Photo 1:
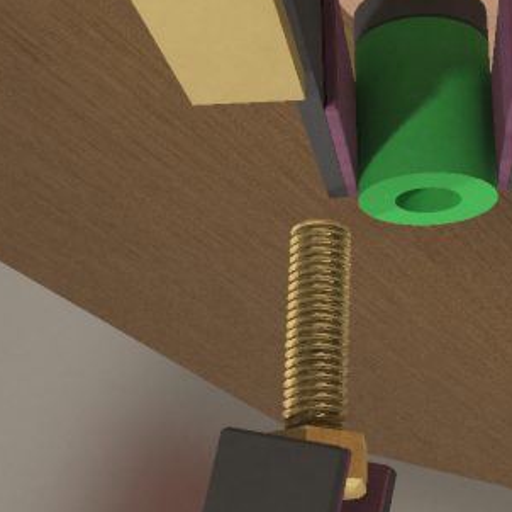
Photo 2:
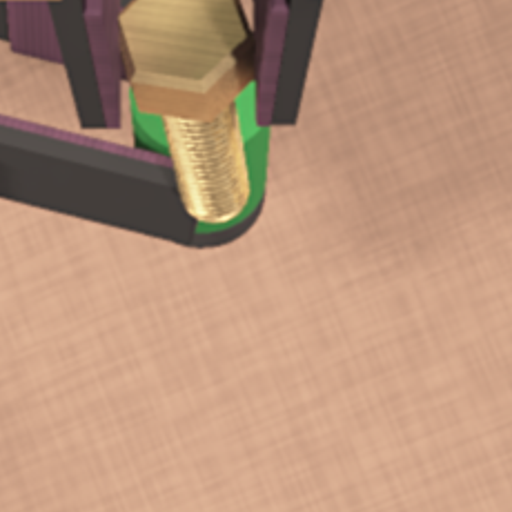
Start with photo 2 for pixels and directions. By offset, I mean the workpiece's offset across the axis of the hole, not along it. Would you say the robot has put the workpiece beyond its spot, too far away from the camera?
No
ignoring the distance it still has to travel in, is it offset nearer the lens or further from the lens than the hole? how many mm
nearer the lens, 18.5 mm
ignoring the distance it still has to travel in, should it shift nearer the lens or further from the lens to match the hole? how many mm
further from the lens, 18.5 mm
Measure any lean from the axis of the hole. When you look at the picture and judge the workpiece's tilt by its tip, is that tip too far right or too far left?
The tip is too far right.
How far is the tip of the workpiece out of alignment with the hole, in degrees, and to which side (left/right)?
6 degrees, right
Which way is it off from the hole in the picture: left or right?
Right
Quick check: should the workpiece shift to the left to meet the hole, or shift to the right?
It should shift to the left.
